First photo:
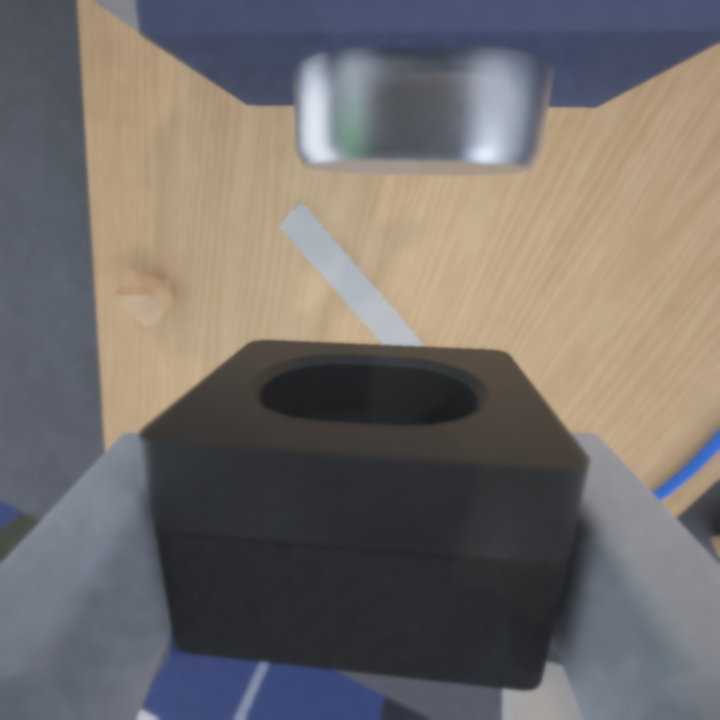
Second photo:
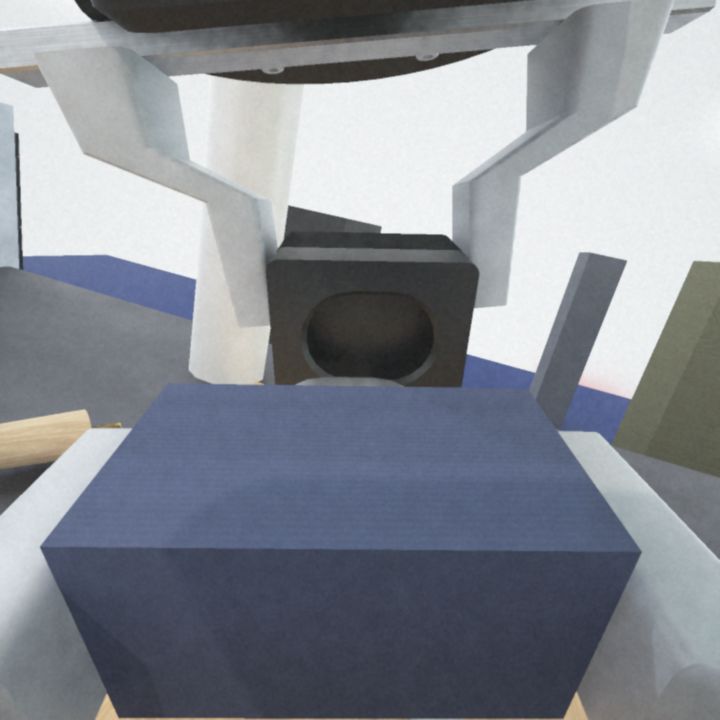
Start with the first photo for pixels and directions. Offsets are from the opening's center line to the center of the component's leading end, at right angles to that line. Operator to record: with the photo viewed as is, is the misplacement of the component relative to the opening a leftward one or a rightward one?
Rightward

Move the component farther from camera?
No

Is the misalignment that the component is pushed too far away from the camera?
Yes
